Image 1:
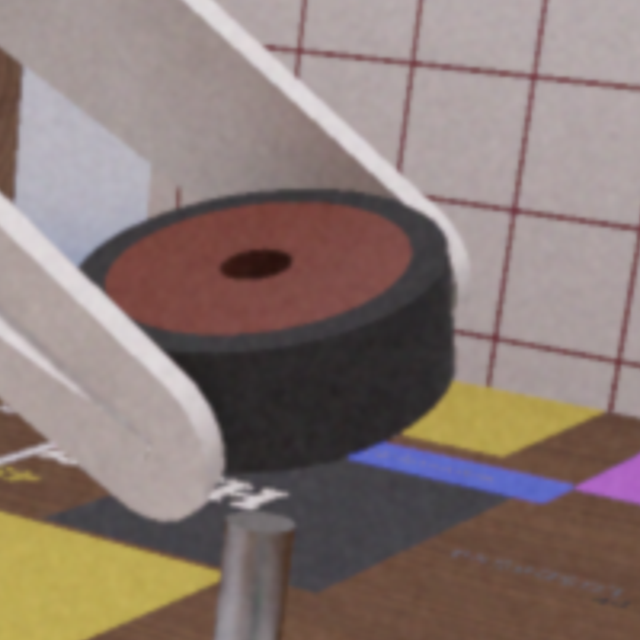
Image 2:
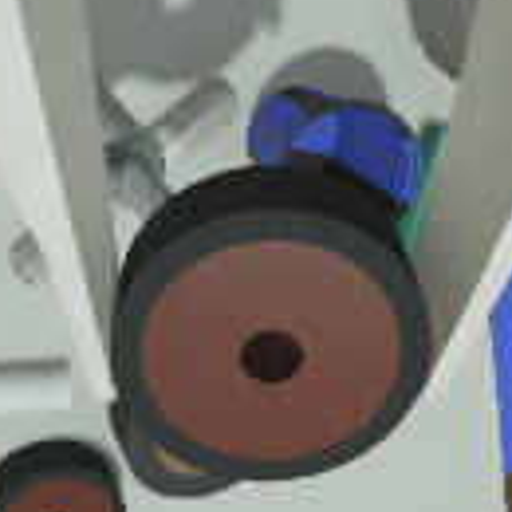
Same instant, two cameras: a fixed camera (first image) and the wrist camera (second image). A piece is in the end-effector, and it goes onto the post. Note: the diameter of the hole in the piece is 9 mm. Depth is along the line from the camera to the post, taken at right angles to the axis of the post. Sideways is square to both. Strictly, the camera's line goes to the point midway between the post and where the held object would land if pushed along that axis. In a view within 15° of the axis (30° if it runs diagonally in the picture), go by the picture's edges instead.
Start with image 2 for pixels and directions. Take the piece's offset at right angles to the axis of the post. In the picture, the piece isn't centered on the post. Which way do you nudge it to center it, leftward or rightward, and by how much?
Leftward, 5 mm
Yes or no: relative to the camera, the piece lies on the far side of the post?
No
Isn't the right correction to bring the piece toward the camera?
No
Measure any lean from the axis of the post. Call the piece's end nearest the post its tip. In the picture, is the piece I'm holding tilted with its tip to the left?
No
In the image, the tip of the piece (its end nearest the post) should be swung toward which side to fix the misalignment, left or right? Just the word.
left
